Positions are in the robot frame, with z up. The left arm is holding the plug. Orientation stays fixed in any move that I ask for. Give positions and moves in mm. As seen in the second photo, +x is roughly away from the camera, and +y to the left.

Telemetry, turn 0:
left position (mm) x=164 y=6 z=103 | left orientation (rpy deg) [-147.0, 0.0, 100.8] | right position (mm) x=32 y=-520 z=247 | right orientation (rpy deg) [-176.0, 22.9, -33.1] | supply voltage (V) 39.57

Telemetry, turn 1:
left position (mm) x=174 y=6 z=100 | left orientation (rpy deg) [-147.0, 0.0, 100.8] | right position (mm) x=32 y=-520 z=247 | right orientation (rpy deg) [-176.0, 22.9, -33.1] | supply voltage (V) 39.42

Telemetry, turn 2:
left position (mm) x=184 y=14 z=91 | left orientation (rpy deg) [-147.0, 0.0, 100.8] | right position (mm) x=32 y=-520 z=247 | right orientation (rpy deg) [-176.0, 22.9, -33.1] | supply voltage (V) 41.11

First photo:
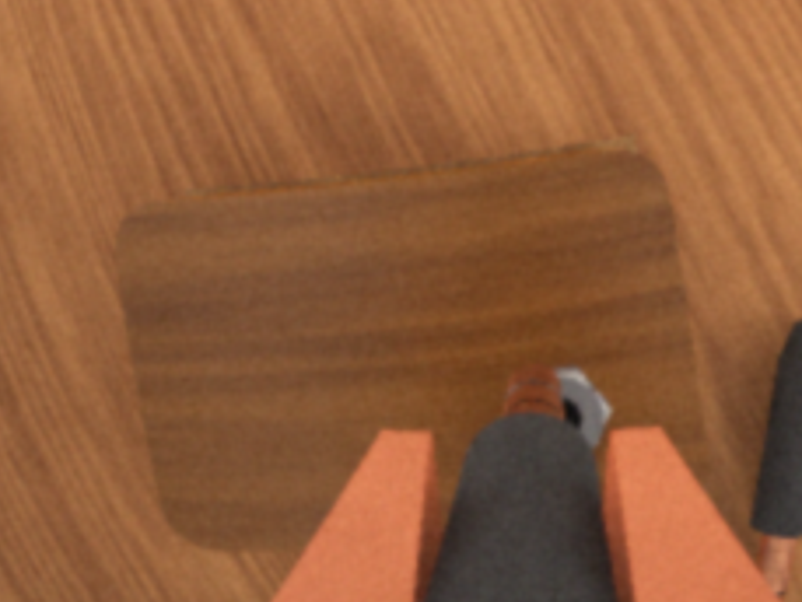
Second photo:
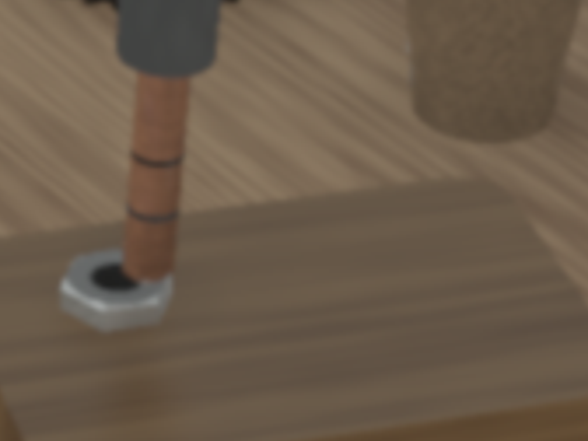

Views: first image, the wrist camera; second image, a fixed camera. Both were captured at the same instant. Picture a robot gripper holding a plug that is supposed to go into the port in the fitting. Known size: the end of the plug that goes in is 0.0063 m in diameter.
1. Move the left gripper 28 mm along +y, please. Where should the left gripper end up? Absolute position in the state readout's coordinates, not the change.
x=184 y=42 z=91
